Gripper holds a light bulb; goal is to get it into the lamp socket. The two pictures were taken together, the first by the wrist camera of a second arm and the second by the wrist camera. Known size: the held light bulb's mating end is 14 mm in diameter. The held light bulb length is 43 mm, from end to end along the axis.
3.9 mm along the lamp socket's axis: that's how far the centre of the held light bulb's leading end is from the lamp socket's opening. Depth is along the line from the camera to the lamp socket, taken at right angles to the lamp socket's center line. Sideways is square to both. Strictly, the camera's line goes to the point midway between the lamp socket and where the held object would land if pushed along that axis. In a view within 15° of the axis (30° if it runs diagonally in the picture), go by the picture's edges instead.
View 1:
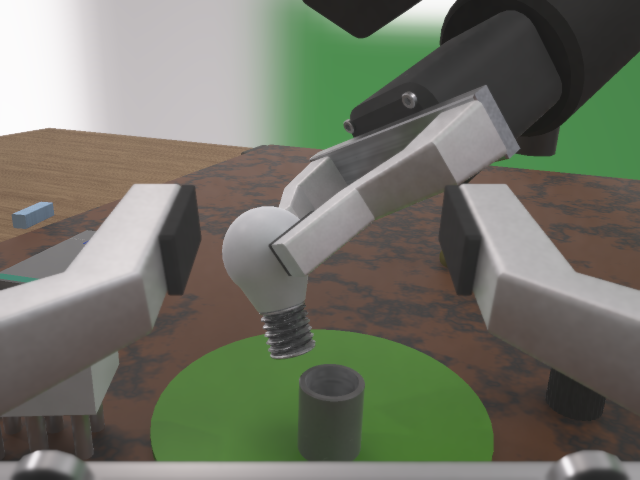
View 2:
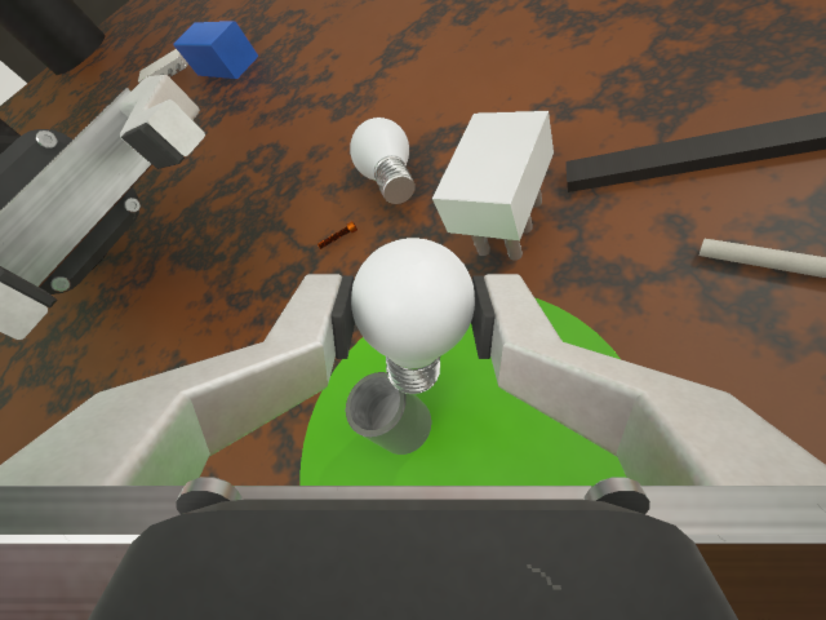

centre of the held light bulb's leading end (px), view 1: (293, 351)
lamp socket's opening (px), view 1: (331, 380)
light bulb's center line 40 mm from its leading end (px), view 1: (259, 217)
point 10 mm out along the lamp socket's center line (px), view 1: (333, 348)
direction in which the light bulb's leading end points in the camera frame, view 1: [0.24, 0.97, 0.07]
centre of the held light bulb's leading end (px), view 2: (413, 372)
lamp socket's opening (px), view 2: (374, 402)
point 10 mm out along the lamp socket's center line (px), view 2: (357, 390)
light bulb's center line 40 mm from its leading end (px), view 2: (413, 267)
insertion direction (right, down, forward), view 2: [0.36, 0.47, 0.81]
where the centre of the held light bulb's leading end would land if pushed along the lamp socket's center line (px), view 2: (418, 377)
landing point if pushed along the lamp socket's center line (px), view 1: (293, 363)

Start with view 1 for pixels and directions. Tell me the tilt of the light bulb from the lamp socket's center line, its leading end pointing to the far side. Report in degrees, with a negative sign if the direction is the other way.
-15

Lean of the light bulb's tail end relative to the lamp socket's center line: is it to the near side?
no

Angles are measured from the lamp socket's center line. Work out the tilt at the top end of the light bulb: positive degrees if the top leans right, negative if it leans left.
-16°

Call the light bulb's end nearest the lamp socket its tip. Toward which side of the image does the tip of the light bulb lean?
Right

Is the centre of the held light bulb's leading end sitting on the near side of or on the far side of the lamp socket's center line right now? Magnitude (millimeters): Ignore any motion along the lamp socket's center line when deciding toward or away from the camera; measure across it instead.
far side, 8.3 mm

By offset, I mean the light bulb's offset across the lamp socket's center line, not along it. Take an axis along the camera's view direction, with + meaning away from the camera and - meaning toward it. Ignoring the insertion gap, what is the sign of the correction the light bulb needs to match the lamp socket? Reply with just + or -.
-
